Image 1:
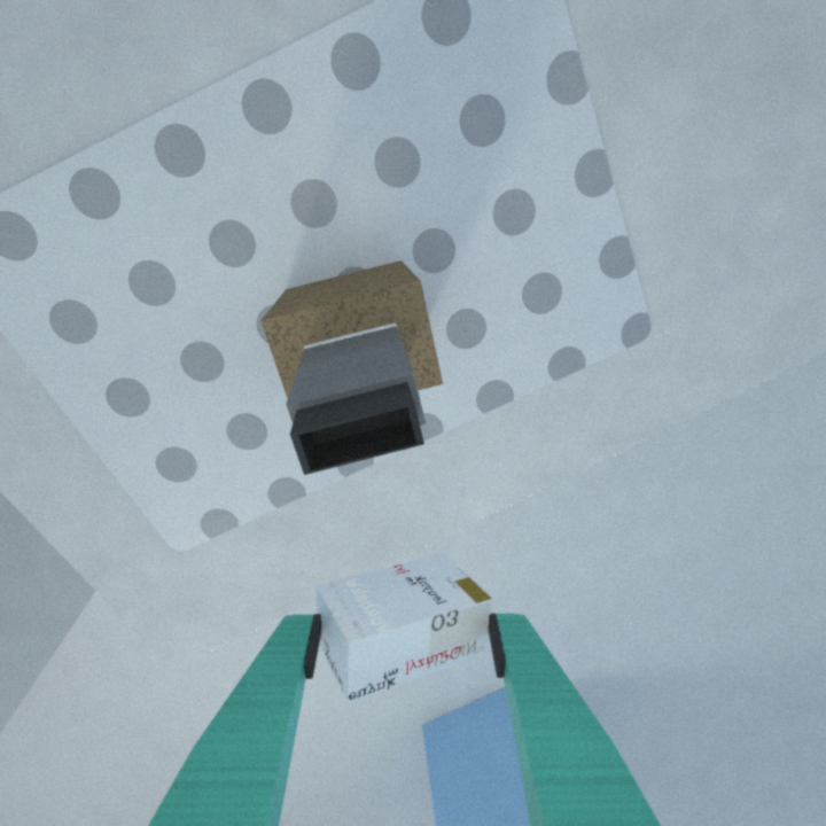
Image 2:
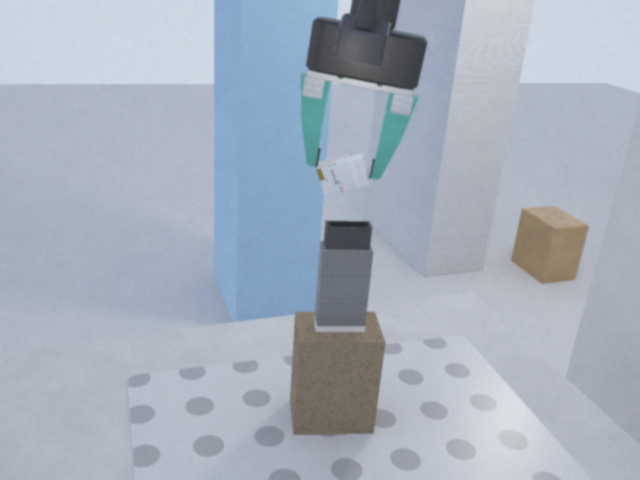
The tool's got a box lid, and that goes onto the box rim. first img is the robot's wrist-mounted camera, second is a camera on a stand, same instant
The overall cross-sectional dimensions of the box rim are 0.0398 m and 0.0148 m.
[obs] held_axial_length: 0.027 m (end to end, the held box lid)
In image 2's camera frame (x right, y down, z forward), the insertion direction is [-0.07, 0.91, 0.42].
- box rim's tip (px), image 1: (358,439)
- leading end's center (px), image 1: (382,593)
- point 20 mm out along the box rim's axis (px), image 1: (359,468)
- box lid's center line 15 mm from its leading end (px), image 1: (404,621)
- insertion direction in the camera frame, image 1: [-0.11, -0.36, 0.93]
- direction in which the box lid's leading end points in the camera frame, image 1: [-0.46, -0.25, 0.85]
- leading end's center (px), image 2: (348,186)
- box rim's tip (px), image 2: (348,224)
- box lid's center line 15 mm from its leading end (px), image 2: (343,172)
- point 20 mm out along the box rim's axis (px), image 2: (350,202)
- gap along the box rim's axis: 18 mm
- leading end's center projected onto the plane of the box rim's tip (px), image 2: (346,204)
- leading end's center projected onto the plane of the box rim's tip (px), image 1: (380,558)
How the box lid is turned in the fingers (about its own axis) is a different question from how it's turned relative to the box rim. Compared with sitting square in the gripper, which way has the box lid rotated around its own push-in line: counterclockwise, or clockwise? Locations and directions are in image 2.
It has rotated clockwise, by 2 degrees.
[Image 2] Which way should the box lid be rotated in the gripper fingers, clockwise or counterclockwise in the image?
Counterclockwise
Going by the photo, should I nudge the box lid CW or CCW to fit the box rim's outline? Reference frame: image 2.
Nudge it 17° CCW.
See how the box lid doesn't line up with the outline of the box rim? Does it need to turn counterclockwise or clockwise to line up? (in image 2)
counterclockwise
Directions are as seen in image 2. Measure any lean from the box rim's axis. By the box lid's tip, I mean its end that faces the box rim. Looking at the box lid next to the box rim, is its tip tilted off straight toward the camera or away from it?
Its tip is tilted off away from the camera.
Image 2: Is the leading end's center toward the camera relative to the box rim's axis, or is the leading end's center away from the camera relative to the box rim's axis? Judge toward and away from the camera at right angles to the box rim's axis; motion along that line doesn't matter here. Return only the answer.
away
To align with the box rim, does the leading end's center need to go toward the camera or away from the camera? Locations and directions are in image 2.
toward
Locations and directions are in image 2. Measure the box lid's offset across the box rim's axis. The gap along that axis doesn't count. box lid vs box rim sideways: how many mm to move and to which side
4 mm, right
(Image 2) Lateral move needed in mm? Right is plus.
4 mm
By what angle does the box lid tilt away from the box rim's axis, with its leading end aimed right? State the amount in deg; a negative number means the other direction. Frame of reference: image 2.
21
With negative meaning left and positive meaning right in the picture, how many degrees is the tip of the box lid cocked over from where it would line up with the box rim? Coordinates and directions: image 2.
21°
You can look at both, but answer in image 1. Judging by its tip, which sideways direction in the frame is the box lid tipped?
Left
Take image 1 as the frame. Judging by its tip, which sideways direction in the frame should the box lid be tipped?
Right
